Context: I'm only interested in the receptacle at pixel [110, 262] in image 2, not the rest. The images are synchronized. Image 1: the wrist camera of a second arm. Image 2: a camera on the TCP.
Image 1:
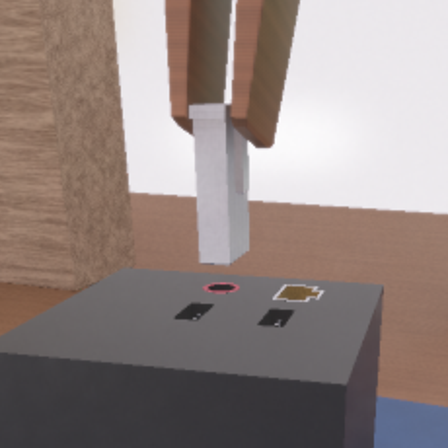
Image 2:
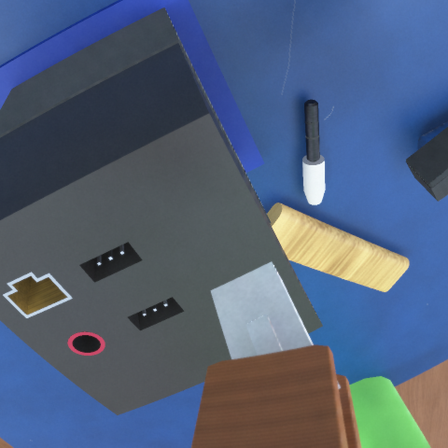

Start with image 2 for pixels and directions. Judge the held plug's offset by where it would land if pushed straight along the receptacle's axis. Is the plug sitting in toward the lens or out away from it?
in
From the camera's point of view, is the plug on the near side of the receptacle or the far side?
The near side.
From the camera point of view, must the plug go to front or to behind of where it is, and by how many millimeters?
To behind, 6.0 mm
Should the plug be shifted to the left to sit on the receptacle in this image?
Yes
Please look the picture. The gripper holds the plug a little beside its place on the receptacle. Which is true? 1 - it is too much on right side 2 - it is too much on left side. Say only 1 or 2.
1
